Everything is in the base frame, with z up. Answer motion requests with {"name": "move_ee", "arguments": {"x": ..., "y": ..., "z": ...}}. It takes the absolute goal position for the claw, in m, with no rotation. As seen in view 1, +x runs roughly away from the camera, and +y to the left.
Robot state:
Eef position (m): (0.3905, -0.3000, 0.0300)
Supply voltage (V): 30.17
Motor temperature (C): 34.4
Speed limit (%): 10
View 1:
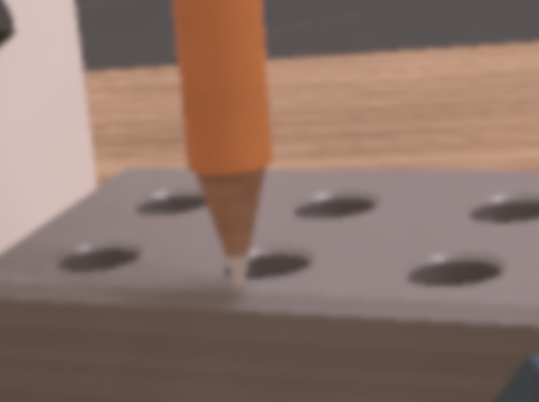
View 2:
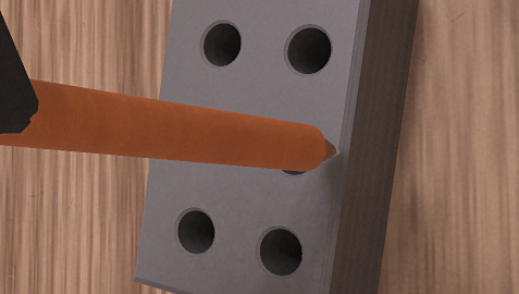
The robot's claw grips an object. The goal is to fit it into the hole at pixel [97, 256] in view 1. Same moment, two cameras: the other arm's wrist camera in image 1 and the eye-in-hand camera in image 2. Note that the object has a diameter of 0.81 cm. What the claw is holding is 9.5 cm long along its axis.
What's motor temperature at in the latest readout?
34.4 C
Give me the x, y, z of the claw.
(0.3905, -0.3000, 0.0300)
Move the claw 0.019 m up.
{"name": "move_ee", "arguments": {"x": 0.3905, "y": -0.3000, "z": 0.0490}}
